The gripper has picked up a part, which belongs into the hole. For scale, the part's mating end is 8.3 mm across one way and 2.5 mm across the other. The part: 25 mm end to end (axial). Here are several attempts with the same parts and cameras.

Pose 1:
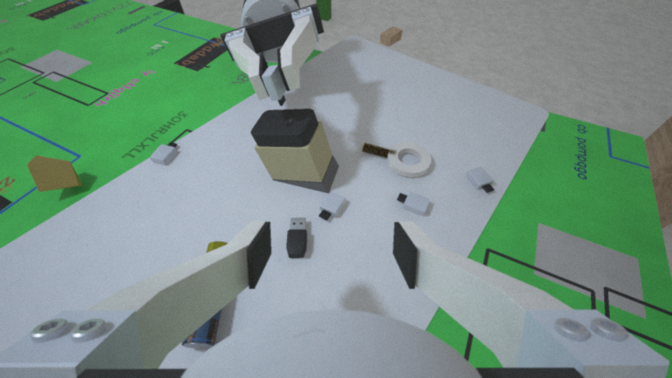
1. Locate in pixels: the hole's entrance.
x=290, y=122

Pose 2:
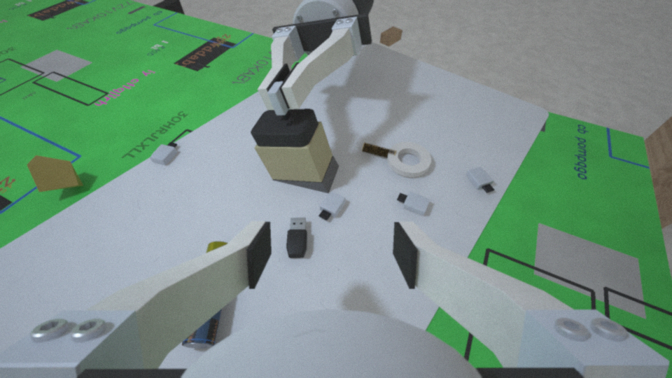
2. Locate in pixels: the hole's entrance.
x=290, y=122

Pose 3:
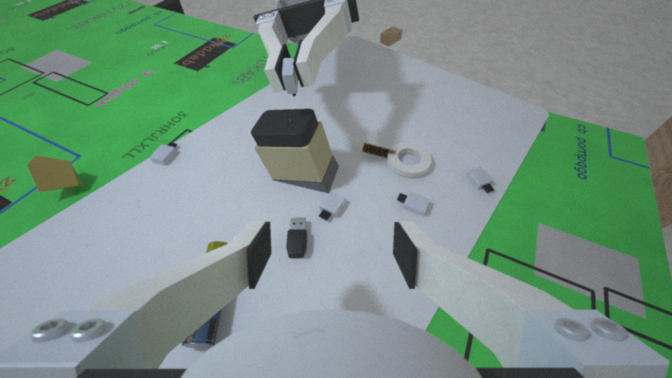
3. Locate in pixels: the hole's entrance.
x=290, y=122

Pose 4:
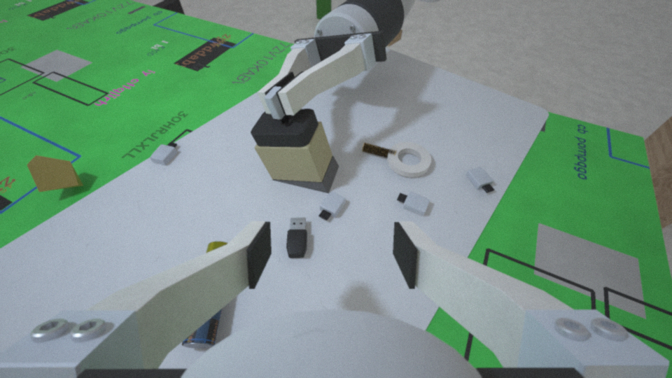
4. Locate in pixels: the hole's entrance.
x=290, y=122
